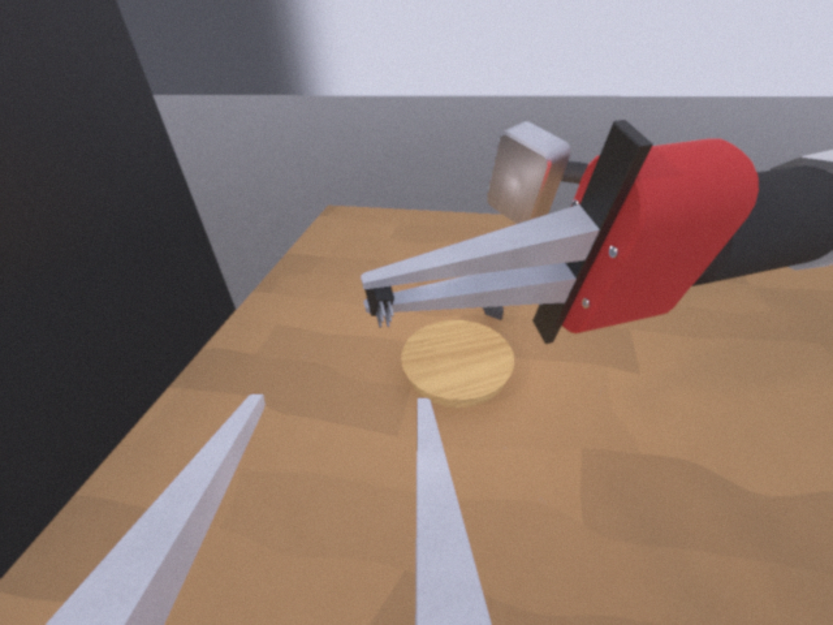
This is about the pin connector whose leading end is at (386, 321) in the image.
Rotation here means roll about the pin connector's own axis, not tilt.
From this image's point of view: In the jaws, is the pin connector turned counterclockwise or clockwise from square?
Clockwise
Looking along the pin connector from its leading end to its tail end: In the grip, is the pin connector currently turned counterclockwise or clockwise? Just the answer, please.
Clockwise
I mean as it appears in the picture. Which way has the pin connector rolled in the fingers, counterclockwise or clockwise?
Clockwise
